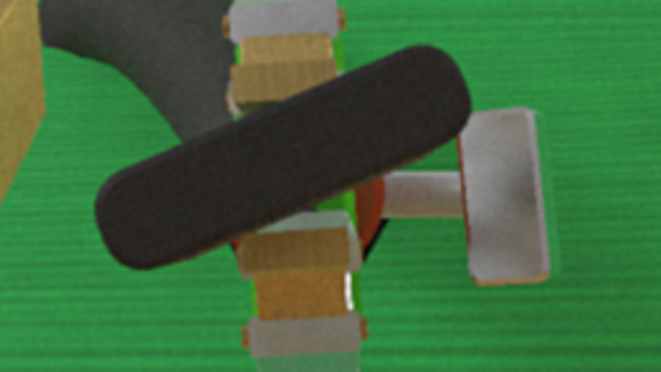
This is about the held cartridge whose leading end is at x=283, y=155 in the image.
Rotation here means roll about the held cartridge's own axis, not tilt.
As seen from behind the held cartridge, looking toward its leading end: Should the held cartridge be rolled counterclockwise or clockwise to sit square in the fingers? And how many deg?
Counterclockwise, 19.4 deg
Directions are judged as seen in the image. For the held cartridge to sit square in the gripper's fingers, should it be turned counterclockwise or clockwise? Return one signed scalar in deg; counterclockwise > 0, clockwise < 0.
-19.4
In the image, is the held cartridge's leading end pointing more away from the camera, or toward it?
Toward
